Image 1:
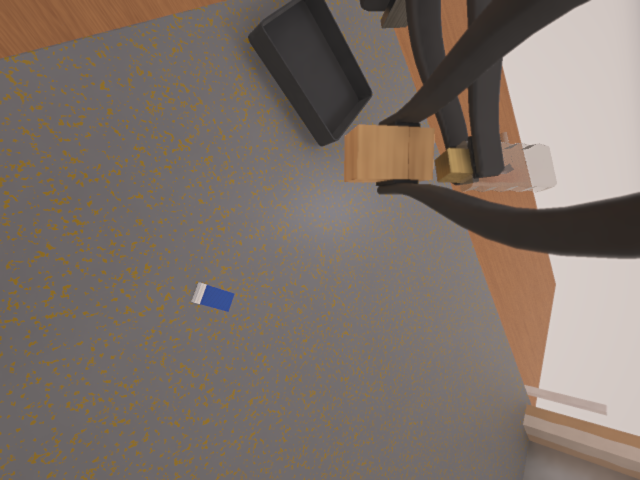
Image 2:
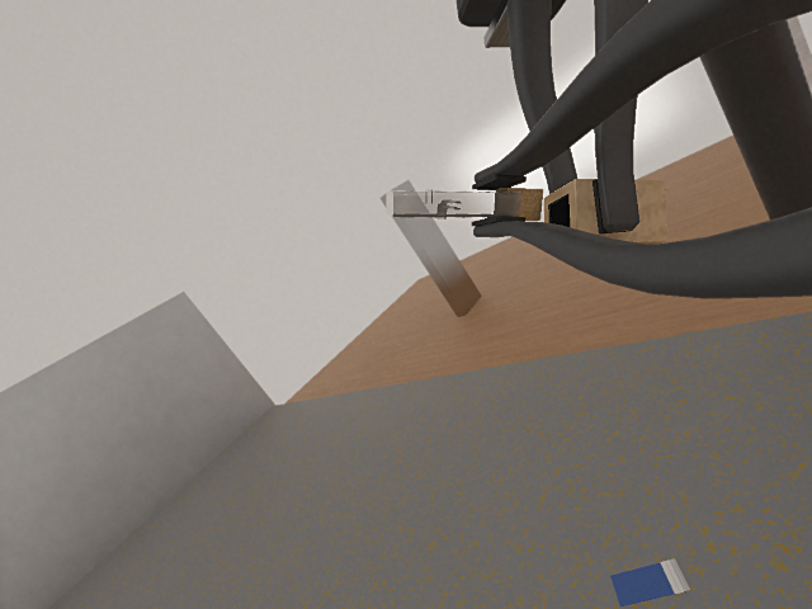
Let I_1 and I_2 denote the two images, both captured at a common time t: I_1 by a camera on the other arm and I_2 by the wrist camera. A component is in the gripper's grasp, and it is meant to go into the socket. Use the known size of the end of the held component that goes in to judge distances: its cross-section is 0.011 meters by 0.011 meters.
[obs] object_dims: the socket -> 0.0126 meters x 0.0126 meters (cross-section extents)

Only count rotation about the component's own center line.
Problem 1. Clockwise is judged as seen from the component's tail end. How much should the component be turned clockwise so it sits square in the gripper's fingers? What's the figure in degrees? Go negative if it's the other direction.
-10
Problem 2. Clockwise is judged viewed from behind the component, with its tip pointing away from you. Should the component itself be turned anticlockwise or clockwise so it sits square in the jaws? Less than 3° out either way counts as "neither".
anticlockwise
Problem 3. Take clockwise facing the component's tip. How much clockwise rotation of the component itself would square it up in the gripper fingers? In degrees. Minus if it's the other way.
10
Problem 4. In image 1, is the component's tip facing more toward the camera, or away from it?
toward
